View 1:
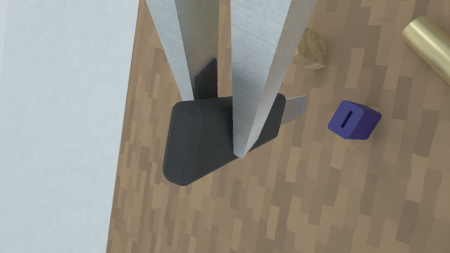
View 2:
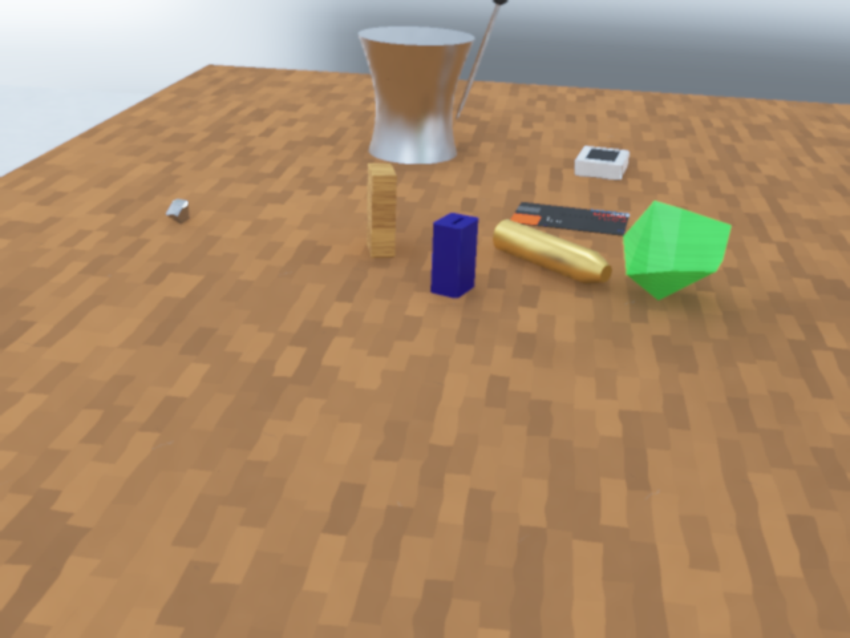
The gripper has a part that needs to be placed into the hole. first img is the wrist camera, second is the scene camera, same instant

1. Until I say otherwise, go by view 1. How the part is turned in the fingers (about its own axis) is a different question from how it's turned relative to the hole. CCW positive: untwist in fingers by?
-14°
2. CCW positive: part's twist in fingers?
+14°
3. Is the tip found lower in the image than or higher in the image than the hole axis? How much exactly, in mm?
Higher, 5.3 mm
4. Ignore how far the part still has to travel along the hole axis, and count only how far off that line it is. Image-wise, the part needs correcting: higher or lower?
Lower
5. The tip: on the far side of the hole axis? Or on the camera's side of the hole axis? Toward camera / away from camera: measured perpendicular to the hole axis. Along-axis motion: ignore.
Far side
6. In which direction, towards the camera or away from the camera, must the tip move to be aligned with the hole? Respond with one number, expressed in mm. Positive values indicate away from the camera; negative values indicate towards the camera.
-4.6
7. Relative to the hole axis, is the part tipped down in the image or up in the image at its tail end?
Down
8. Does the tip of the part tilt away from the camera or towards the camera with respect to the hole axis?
Away
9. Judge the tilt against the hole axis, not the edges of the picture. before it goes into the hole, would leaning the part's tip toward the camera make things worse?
no
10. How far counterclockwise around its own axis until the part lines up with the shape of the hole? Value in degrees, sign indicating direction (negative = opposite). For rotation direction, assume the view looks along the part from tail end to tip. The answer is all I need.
-14
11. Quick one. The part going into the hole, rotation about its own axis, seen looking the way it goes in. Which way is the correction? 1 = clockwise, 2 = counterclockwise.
1
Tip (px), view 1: [305, 105]
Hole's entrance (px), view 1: [346, 119]
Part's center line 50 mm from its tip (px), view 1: [286, 111]
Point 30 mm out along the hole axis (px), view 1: [330, 117]
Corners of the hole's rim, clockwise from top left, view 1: [350, 110], [352, 112], [343, 127], [340, 126]
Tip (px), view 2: [456, 118]
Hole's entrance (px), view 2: [458, 220]
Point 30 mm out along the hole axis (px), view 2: [460, 173]
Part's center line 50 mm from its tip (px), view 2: [485, 40]
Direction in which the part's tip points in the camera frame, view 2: [-0.32, 0.80, 0.52]
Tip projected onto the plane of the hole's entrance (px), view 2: [451, 217]
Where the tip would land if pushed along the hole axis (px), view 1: [342, 111]
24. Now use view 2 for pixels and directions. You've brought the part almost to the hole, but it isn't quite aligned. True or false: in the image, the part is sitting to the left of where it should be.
True
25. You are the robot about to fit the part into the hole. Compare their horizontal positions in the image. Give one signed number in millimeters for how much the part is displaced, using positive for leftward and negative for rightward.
+4.1 mm
